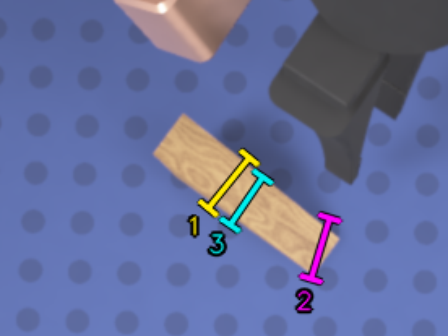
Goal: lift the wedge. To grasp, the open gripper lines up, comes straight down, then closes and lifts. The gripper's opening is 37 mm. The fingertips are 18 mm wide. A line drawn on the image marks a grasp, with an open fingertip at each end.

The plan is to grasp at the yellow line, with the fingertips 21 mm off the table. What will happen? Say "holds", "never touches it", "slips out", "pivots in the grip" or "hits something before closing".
holds
